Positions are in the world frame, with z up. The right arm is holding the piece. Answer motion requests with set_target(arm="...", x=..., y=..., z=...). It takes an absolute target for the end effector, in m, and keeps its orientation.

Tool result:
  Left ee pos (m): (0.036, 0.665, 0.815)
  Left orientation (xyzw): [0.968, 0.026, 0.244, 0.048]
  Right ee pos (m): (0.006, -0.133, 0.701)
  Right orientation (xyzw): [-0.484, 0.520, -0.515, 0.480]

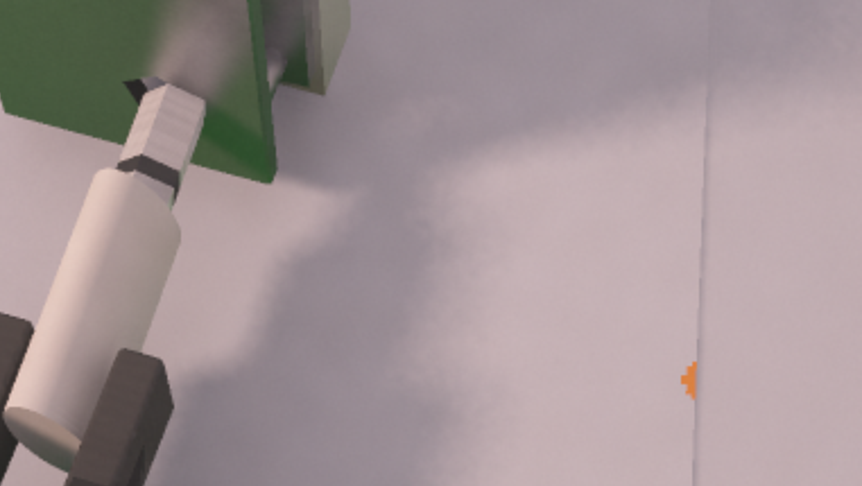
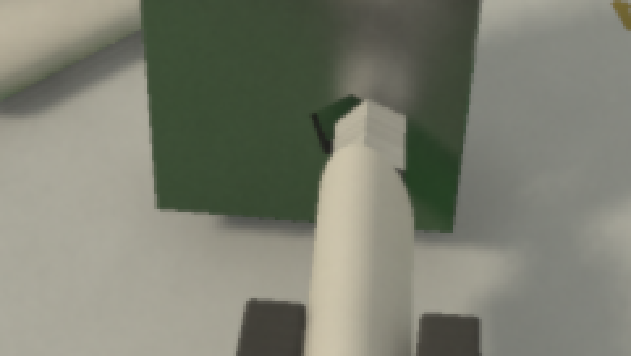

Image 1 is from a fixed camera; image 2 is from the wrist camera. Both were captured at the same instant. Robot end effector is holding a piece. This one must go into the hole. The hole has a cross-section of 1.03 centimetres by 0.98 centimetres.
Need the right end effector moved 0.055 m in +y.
set_target(arm="right", x=0.006, y=-0.078, z=0.701)
